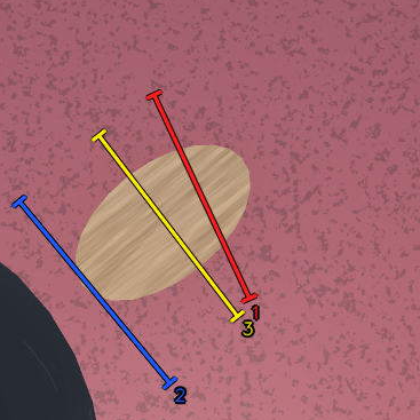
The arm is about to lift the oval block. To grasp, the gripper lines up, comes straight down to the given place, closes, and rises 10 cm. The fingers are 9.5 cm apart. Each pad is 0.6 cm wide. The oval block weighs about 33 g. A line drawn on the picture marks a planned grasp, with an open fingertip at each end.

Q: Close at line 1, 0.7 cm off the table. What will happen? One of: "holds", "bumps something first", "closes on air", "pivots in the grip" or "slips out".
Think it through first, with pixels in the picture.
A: Open fingertips: (154, 94) and (249, 298)
Way in: clear.
The fingers overlap it by 1.3 cm from their tips.
Width at the pads: 4.1 cm
Once gripped, the pads press on it about 20° from head-on.
Weight: about 33 g
Center of mass: (164, 223), 1.9 cm horizontally from the middle of where it's gripped
The pads can hold that.
Answer: holds
